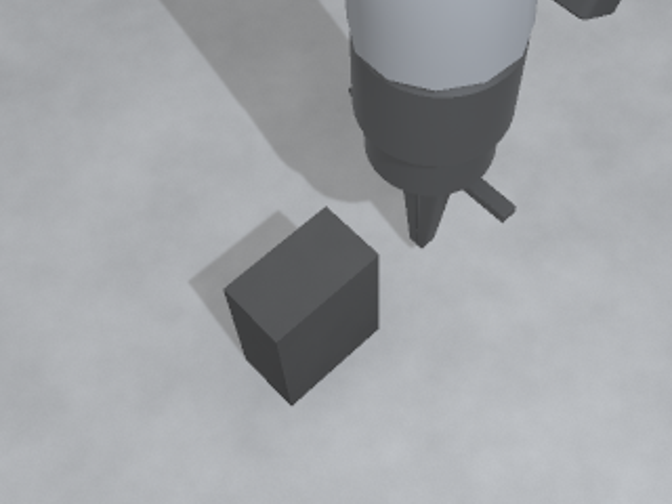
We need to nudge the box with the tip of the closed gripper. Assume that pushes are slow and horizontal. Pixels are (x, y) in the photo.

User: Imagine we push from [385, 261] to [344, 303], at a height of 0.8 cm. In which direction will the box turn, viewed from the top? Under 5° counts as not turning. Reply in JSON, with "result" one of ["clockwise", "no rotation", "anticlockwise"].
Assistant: {"result": "no rotation"}
